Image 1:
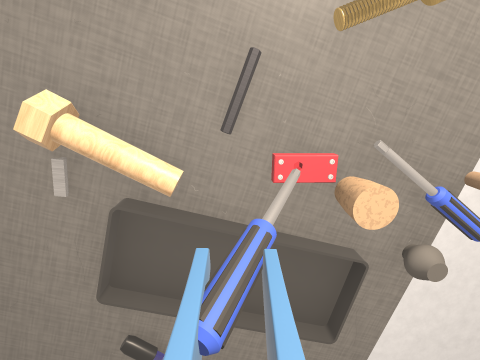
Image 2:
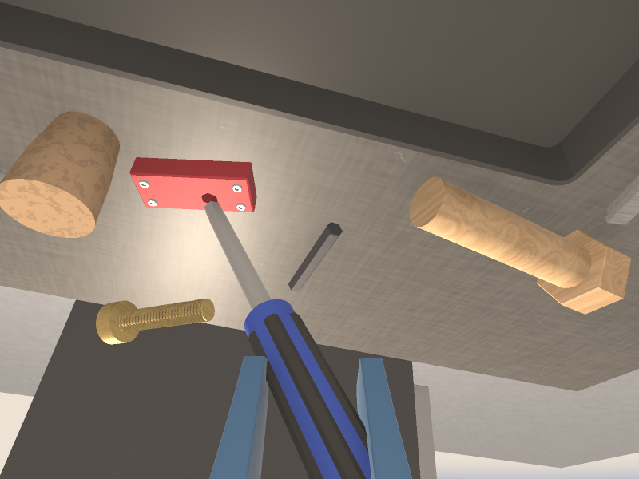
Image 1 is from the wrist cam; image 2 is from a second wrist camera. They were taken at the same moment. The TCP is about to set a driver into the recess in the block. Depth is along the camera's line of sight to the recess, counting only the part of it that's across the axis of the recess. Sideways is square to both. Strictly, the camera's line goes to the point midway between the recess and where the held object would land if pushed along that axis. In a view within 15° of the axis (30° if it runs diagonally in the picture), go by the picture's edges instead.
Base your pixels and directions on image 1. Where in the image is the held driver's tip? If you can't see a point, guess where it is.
(296, 172)

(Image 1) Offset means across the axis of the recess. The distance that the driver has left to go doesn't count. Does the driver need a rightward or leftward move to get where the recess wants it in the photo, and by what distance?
Rightward, 3 mm

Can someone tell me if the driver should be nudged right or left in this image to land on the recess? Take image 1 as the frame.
It should be nudged right.

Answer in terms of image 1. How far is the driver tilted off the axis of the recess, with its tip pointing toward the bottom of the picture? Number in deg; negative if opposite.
-15

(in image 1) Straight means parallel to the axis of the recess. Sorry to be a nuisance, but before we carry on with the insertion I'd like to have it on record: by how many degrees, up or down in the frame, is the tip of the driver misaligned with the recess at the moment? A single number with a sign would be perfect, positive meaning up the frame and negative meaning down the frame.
+15°

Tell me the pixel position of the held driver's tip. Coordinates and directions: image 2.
(212, 207)

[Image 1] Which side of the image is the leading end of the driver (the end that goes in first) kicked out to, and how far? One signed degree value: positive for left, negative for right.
-28°

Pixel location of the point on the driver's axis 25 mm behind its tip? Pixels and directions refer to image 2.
(226, 236)

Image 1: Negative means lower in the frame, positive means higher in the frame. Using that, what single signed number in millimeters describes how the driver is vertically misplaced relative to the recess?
-3 mm

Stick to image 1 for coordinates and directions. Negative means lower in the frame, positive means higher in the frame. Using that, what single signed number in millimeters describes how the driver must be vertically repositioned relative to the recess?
+3 mm

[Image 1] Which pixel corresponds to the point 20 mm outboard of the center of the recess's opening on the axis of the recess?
(305, 171)

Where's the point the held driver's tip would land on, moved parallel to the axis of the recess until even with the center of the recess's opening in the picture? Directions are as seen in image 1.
(293, 170)

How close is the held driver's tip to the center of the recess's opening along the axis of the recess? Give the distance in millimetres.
8 mm

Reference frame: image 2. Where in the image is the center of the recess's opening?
(209, 198)

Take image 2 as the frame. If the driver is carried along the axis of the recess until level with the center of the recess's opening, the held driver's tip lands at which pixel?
(215, 194)

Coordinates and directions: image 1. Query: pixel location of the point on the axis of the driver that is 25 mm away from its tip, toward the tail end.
(287, 187)

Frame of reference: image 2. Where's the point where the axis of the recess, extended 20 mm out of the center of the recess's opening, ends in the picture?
(200, 231)

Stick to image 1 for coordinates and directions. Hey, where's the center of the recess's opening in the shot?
(298, 166)

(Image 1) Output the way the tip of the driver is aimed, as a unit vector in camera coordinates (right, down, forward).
[0.43, -0.47, 0.77]
